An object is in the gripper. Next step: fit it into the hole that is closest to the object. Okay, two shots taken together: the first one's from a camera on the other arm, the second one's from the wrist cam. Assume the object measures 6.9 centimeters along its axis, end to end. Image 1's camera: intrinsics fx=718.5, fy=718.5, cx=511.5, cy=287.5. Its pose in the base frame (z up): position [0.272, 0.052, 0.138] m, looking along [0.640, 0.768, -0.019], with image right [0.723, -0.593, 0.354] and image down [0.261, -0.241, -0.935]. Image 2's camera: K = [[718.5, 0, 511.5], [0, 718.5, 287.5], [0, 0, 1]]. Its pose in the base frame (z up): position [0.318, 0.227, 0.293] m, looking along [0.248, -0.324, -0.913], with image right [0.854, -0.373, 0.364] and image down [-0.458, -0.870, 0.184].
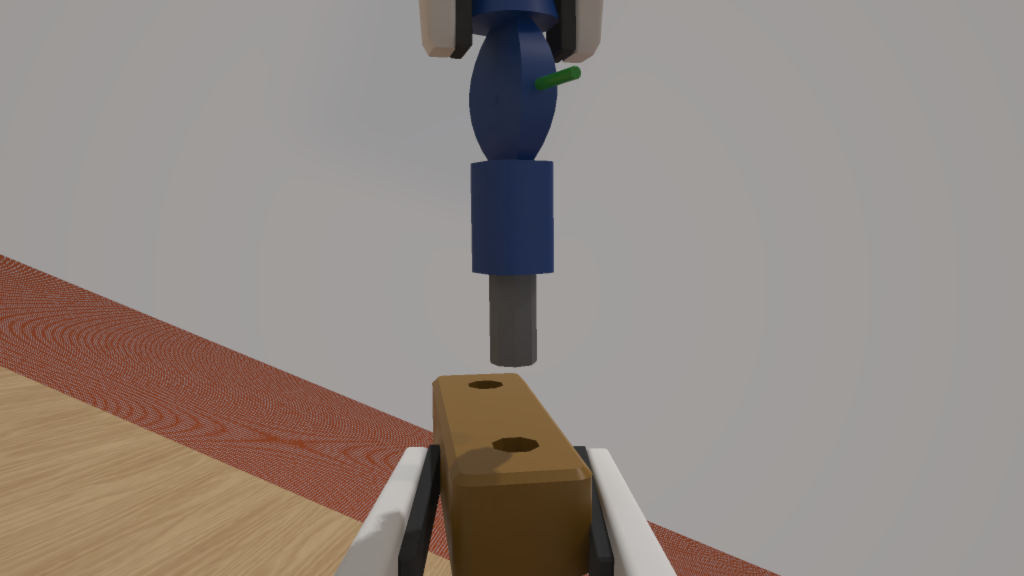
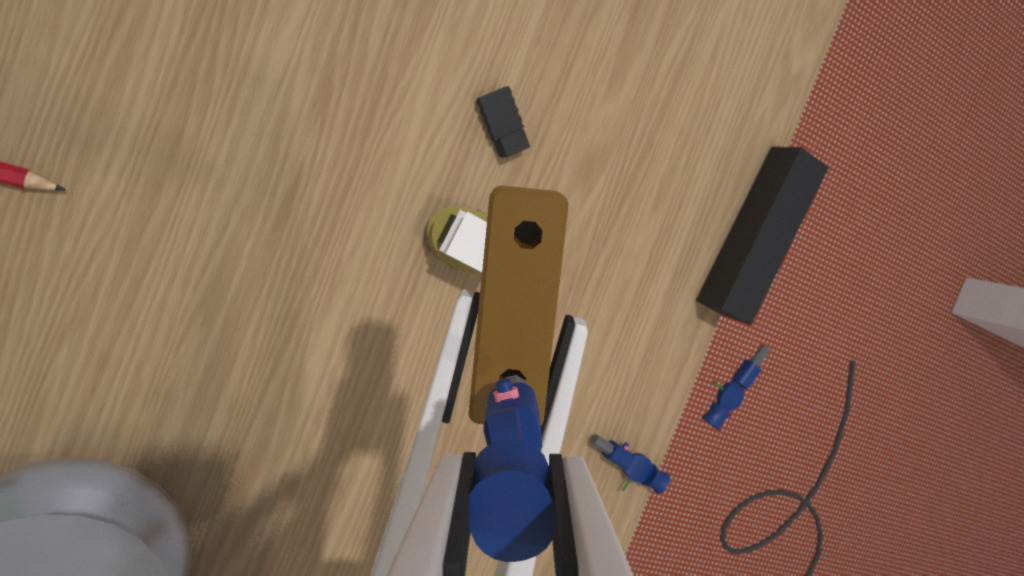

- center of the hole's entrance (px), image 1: [515, 444]
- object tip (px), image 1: [513, 362]
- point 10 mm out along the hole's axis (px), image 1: [515, 385]
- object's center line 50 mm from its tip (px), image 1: [510, 58]
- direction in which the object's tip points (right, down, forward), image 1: [0.01, 1.00, 0.10]
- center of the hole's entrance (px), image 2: [512, 382]
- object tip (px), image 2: [513, 388]
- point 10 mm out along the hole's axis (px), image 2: [512, 394]
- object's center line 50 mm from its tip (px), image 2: [512, 468]
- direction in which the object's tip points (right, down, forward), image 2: [0.01, -0.17, 0.98]
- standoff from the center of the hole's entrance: 13.3 mm
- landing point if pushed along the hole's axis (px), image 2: [513, 373]
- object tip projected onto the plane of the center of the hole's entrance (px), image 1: [513, 439]

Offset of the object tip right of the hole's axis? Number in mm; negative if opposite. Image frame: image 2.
0.4
